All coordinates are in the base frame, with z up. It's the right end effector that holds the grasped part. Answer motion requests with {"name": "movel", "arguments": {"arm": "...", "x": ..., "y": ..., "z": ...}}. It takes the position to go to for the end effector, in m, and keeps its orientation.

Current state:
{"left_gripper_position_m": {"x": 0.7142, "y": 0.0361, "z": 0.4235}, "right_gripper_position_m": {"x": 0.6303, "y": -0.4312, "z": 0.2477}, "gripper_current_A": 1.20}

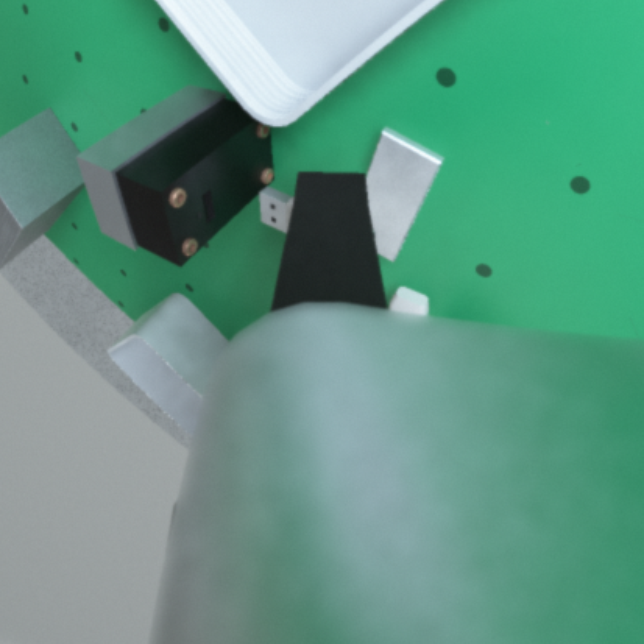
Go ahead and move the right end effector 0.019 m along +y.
{"name": "movel", "arguments": {"arm": "right", "x": 0.6303, "y": -0.4122, "z": 0.2477}}
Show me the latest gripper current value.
1.20 A
